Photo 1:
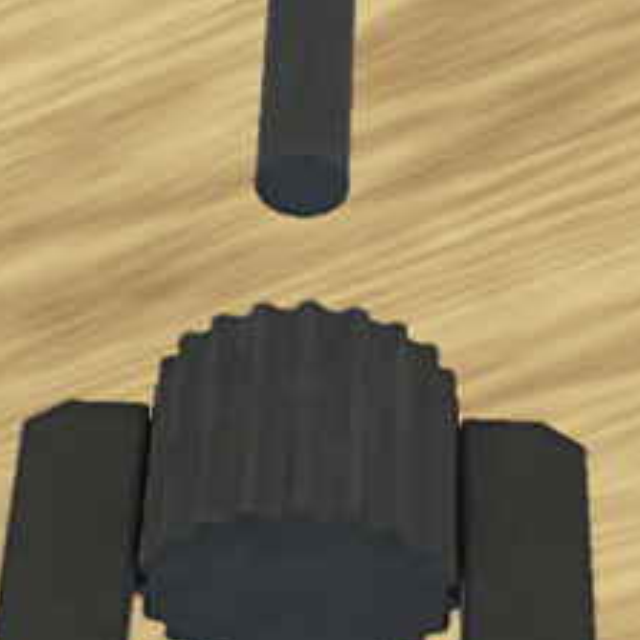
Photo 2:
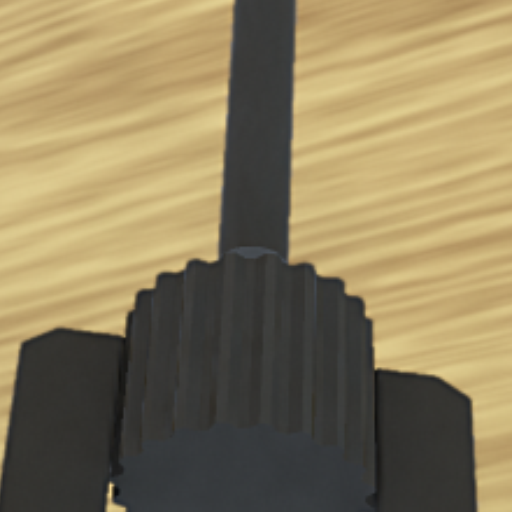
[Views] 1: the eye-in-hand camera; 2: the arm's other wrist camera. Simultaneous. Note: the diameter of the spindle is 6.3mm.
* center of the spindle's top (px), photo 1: (301, 186)
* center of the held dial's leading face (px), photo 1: (306, 394)
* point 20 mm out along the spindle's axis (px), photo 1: (288, 438)
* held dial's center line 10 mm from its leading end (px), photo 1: (300, 526)
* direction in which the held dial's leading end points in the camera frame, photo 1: [0.03, -0.78, 0.62]
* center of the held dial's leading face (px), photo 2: (249, 329)
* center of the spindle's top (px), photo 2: (252, 268)
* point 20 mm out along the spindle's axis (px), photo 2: (243, 466)
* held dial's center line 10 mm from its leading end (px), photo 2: (245, 436)
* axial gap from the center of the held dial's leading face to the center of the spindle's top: 11.7 mm
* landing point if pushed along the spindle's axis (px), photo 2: (255, 216)
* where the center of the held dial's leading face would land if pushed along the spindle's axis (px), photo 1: (313, 255)
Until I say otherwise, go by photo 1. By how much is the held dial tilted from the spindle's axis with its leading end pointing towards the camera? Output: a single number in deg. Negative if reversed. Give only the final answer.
0
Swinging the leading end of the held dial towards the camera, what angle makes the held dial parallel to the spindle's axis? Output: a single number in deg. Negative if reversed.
0
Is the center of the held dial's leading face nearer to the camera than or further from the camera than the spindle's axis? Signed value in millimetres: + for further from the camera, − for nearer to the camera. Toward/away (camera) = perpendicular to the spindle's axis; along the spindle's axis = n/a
7.0
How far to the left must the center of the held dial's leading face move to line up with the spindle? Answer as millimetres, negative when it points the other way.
1.0
